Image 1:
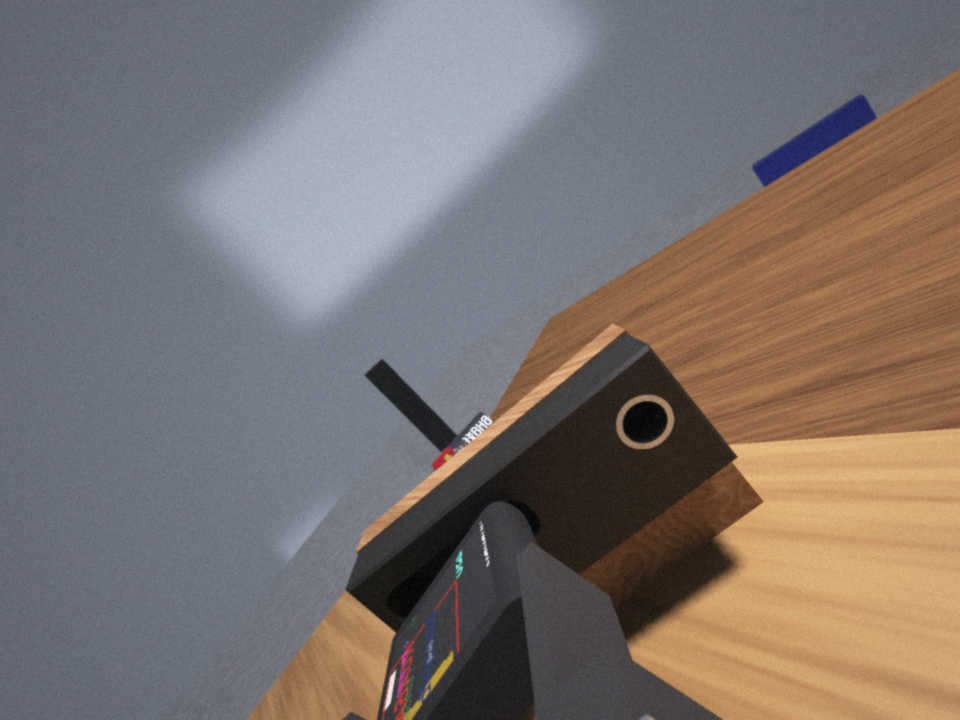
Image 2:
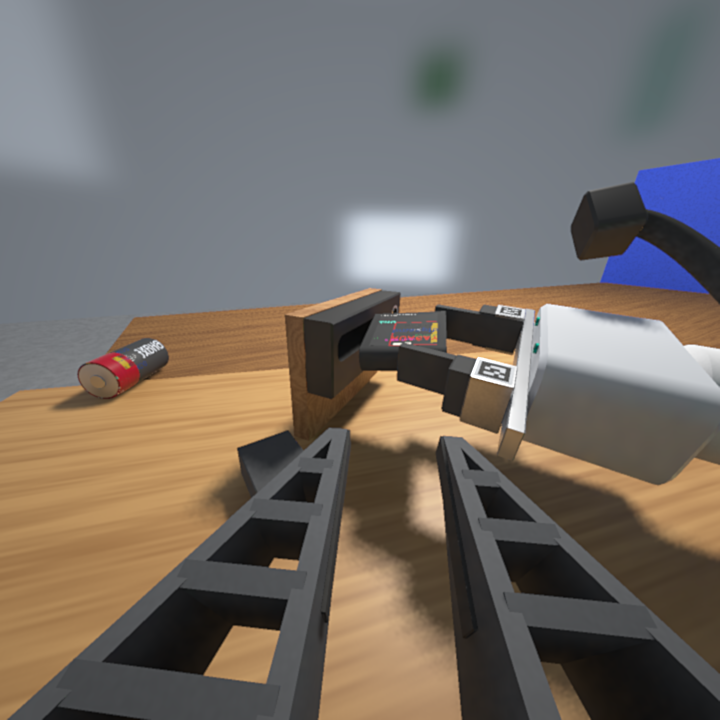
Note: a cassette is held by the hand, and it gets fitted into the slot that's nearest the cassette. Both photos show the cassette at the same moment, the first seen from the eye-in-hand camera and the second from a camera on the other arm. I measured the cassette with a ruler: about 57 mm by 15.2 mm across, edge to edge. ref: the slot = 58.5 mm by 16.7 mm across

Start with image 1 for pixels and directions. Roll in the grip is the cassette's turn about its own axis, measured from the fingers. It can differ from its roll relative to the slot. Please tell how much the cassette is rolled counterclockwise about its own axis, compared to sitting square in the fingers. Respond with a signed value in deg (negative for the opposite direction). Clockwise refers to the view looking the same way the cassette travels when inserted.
4

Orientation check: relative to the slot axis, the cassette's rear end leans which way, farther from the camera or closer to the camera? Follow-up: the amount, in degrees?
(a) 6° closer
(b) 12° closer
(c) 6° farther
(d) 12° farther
b

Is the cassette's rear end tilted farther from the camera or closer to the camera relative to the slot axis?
Closer

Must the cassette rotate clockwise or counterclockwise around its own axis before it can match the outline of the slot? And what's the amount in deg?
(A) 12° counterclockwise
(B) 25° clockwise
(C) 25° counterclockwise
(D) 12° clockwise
D

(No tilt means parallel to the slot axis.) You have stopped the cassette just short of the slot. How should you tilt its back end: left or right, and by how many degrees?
Left, 2°

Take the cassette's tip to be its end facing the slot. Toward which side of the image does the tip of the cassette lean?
Left

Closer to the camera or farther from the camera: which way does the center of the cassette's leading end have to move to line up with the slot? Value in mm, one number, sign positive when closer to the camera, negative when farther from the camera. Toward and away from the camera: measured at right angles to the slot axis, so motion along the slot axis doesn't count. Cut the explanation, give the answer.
0.5

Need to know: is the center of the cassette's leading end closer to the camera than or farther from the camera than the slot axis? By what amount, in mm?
Farther, 0.5 mm

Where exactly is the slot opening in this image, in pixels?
(462, 565)

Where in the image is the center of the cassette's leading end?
(460, 585)

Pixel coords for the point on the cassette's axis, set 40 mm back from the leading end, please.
(465, 697)

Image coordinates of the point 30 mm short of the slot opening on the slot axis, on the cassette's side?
(460, 652)

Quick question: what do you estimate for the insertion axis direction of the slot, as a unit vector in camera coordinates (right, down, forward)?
[-0.03, -0.24, 0.97]

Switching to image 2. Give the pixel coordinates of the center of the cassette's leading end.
(369, 339)

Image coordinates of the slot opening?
(359, 337)

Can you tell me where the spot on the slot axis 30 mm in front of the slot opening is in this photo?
(402, 345)

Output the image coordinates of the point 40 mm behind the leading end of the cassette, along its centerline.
(433, 338)

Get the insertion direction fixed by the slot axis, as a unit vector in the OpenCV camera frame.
[-0.90, -0.19, 0.38]

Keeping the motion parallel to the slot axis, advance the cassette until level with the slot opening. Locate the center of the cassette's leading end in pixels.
(358, 337)

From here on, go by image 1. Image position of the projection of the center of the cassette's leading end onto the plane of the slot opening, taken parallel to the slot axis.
(460, 566)

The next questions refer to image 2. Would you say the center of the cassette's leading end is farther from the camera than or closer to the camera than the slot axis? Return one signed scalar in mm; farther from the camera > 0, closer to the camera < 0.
-0.6

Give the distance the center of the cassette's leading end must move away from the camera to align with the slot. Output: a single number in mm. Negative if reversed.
0.6

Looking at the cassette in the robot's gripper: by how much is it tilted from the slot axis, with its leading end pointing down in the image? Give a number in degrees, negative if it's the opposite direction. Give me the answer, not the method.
10
